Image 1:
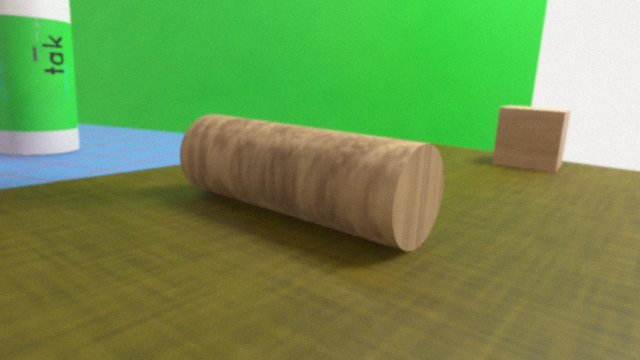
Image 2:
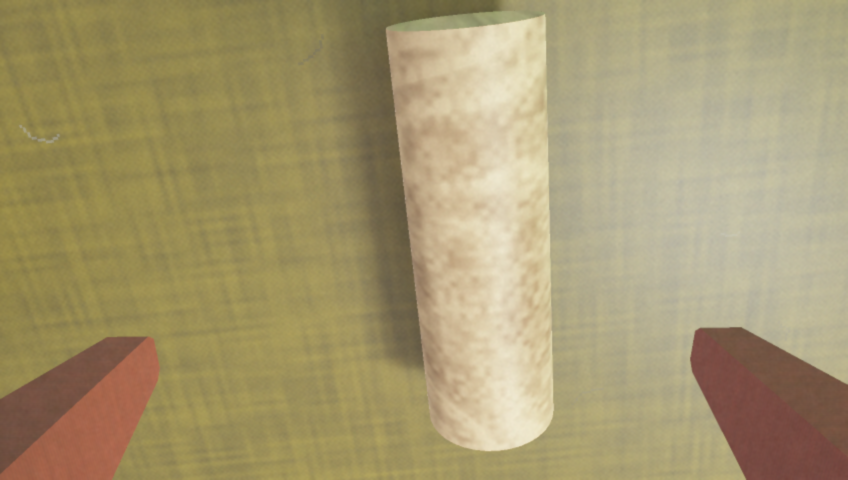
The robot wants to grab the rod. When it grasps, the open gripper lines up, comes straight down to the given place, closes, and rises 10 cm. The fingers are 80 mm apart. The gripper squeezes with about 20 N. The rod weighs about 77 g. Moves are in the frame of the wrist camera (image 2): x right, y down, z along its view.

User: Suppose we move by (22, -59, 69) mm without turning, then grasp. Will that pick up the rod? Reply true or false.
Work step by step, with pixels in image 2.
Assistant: Open fingertips: (355, 73) and (668, 69)
Their height above the table: 12 mm
Way in: clear.
The fingers overlap it by 25 mm from their tips.
Width at the pads: 37 mm
Once gripped, the pads press on it head-on.
Weight: about 77 g
Center of mass: (479, 238), 44 mm horizontally from the middle of where it's gripped
The pads can hold that.
Answer: true

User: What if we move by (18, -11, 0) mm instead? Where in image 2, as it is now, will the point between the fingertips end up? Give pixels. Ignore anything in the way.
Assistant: (548, 278)

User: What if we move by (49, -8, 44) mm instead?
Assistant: (650, 278)
